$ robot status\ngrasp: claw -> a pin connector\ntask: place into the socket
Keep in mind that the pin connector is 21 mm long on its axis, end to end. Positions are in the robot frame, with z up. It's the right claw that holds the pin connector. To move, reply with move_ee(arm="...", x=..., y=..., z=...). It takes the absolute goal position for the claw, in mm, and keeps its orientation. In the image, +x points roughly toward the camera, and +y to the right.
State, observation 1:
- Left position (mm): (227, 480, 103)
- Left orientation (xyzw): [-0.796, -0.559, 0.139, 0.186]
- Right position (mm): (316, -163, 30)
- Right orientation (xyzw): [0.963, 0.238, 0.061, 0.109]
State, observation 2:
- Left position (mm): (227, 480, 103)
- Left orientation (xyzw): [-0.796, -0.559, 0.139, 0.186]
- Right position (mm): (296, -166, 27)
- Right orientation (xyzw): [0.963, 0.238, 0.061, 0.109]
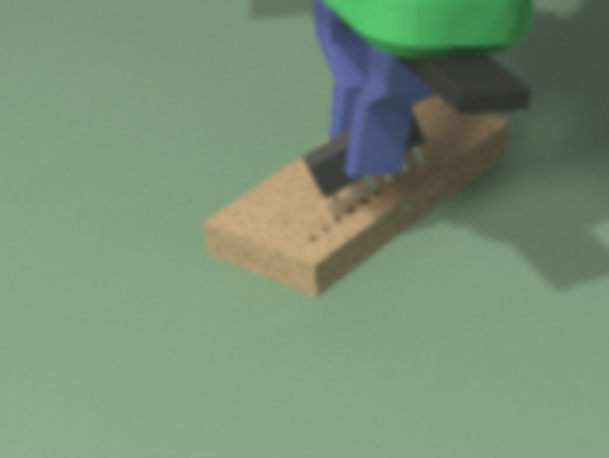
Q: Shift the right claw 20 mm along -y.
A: move_ee(arm="right", x=296, y=-186, z=27)
